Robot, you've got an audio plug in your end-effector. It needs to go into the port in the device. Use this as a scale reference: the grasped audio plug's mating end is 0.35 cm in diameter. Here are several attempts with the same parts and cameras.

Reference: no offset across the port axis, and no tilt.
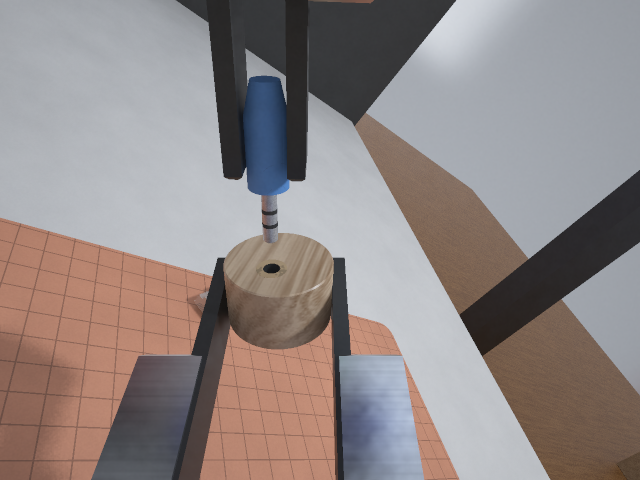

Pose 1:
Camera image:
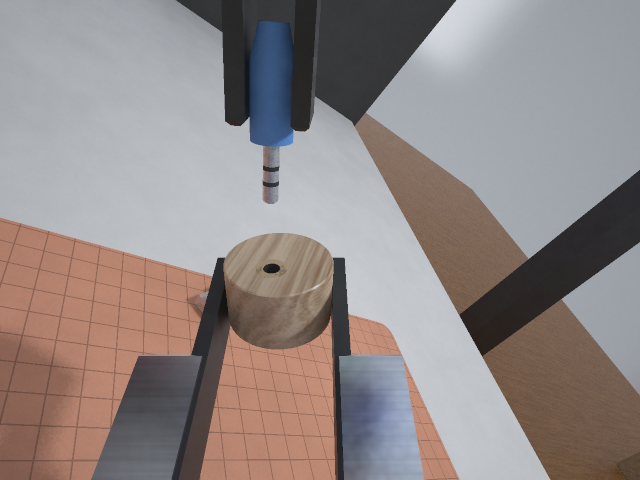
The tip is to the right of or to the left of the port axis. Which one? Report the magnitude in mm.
right, 0.3 mm
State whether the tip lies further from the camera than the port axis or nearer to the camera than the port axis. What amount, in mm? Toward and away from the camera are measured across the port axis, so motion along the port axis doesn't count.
further, 1.5 mm
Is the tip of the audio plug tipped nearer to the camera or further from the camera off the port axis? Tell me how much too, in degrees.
nearer, 3.8°
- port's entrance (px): (271, 268)
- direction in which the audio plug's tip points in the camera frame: [-0.07, 0.88, 0.47]

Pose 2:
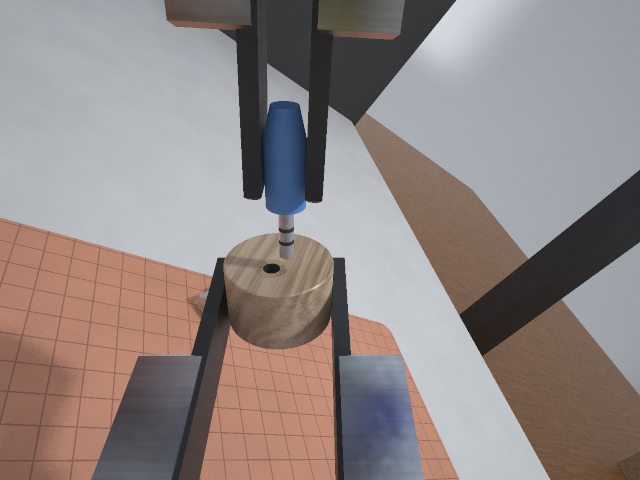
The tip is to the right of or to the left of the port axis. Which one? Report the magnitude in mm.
right, 3.7 mm
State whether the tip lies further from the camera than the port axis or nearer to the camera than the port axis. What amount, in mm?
further, 0.2 mm
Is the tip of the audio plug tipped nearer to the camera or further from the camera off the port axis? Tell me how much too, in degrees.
0.0°
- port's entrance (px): (271, 268)
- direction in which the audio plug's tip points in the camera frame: [-0.03, 0.84, 0.54]

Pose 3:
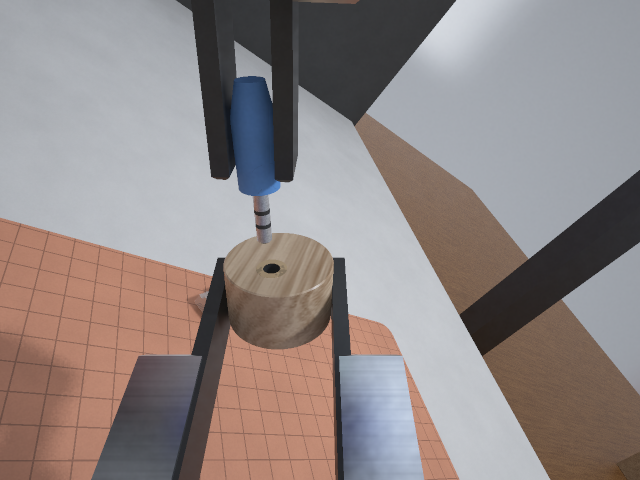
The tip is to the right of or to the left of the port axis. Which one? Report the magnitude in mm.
left, 1.4 mm
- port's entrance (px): (271, 268)
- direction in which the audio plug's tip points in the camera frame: [0.01, 0.84, 0.54]

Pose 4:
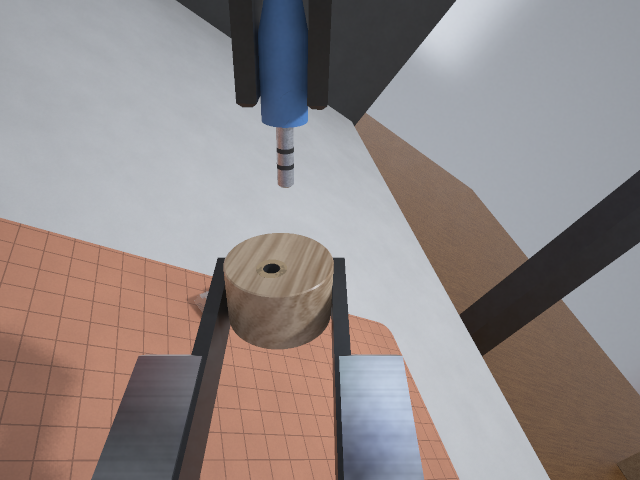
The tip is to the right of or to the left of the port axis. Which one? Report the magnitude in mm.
right, 3.6 mm
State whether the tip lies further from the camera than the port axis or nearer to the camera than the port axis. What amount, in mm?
nearer, 1.5 mm
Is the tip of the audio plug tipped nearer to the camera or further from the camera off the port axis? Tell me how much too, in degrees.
0.0°
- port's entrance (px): (271, 268)
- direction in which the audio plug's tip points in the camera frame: [-0.03, 0.84, 0.54]

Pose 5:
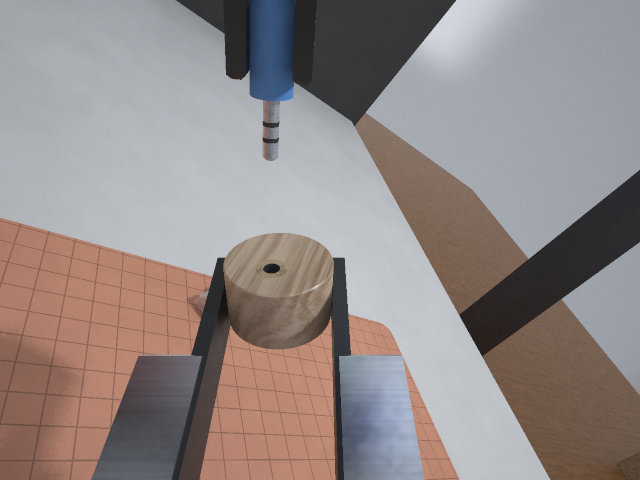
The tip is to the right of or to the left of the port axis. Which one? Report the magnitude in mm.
right, 0.6 mm
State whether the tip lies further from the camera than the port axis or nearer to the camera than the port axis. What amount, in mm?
further, 6.8 mm
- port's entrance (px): (271, 268)
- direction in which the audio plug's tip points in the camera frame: [-0.08, 0.84, 0.53]

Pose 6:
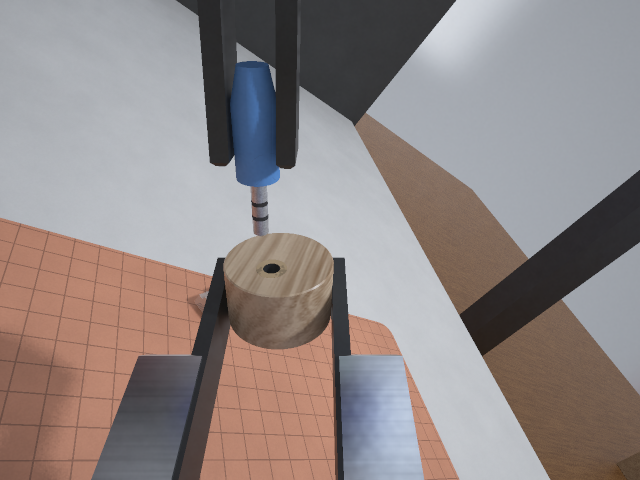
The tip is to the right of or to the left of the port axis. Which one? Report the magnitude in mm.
left, 2.1 mm
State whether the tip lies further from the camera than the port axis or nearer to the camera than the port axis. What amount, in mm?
nearer, 1.4 mm
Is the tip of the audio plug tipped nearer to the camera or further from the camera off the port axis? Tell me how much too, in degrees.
further, 1.0°
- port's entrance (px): (271, 268)
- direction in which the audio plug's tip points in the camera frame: [-0.03, 0.83, 0.55]
